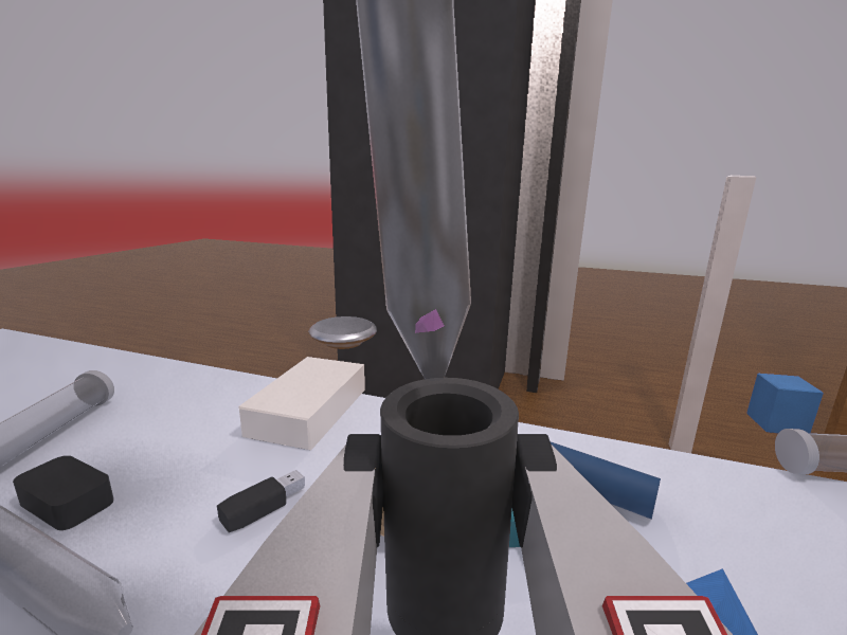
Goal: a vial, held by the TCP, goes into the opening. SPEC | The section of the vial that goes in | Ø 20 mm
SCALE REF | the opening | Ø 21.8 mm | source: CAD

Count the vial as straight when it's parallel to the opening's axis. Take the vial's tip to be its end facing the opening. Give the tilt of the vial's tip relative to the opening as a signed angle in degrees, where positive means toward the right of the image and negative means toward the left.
+4.8°
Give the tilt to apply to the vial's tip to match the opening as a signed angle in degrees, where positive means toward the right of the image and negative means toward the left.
-4.8°
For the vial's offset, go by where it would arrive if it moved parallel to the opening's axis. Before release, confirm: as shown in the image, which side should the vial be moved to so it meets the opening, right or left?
Right
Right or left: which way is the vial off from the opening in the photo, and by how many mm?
Left, 3.7 mm
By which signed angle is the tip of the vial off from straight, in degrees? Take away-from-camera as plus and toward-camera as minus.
-5.8°
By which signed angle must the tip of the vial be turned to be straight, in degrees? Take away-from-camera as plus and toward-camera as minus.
+5.8°
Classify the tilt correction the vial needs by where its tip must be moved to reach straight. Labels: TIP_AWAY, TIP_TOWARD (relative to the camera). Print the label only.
TIP_AWAY
